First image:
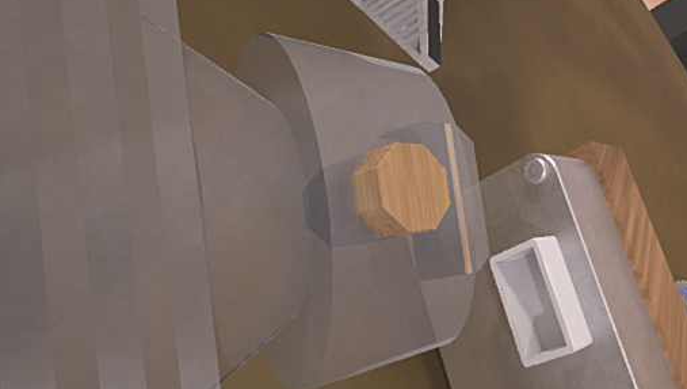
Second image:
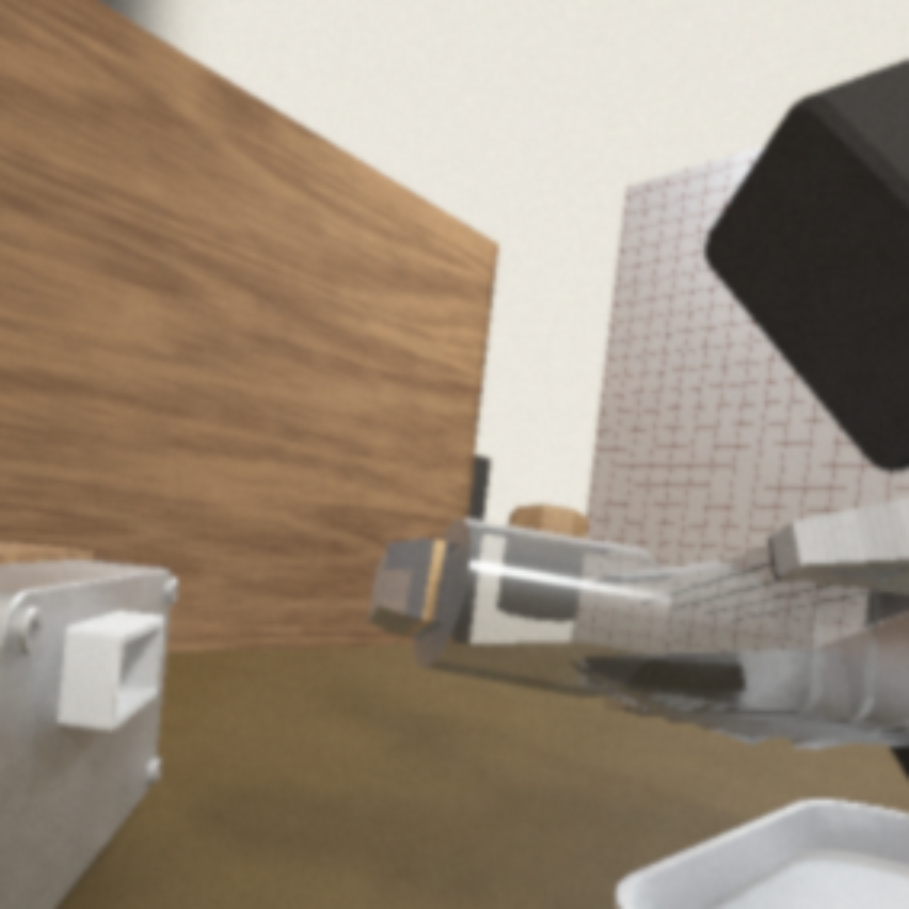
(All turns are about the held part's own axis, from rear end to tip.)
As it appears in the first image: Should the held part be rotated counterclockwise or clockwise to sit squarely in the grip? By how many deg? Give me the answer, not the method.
clockwise, 9°
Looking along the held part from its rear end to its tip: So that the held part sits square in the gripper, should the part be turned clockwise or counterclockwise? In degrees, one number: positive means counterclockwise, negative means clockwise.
-9
